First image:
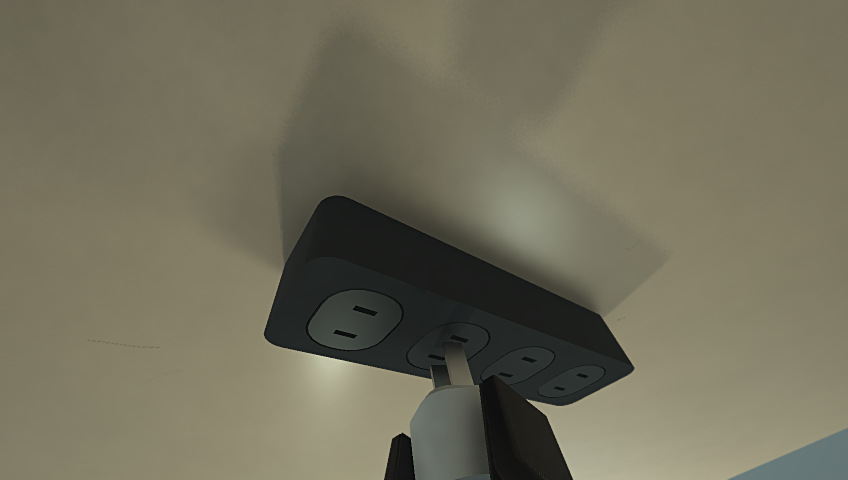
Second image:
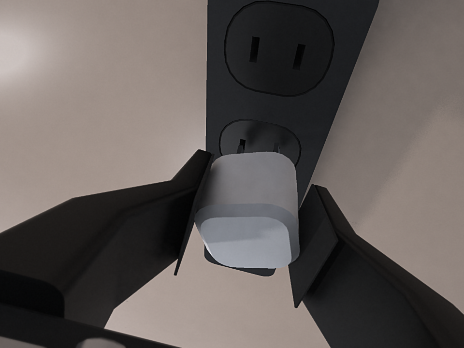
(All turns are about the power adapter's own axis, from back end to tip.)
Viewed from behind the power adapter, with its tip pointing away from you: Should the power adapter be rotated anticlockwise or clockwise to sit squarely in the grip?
Clockwise
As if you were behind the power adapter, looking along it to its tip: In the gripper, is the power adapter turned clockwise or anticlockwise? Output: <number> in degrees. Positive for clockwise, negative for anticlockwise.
-27
